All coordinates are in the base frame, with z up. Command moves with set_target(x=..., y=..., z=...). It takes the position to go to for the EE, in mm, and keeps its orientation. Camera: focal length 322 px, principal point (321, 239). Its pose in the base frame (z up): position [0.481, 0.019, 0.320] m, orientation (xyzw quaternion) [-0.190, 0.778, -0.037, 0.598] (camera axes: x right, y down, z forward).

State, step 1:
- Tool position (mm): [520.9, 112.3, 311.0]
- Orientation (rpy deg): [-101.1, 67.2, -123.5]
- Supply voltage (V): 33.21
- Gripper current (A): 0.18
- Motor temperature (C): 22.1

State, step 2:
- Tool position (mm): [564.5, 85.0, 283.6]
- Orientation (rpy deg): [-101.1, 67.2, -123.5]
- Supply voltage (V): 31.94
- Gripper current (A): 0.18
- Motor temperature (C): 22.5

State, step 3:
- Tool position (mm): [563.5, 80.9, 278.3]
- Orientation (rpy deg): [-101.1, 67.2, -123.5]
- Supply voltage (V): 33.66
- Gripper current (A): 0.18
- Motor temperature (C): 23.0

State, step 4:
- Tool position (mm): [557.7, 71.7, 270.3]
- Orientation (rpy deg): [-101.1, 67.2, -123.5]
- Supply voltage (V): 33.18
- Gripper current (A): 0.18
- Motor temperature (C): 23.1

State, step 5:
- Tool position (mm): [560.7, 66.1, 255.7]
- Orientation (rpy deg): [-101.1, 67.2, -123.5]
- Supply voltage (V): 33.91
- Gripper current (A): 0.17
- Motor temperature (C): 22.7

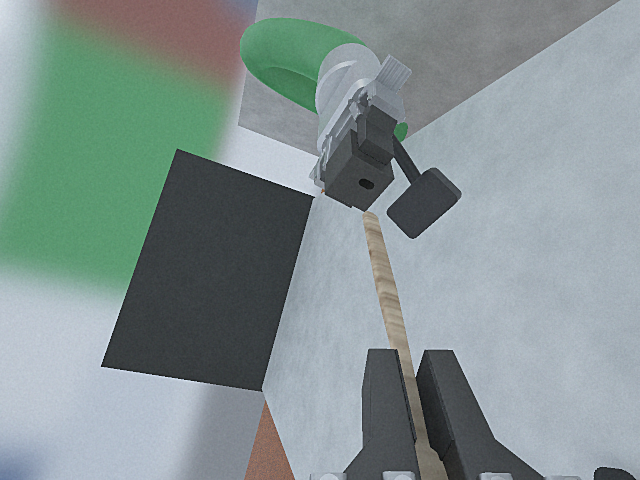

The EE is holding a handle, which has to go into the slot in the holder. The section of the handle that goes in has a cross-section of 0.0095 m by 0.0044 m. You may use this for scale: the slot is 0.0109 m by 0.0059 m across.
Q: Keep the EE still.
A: set_target(x=560.7, y=66.1, z=255.7)

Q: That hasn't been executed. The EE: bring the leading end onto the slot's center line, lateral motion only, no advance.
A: set_target(x=560.6, y=66.0, z=255.4)

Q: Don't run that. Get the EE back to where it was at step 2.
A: set_target(x=564.5, y=85.0, z=283.6)
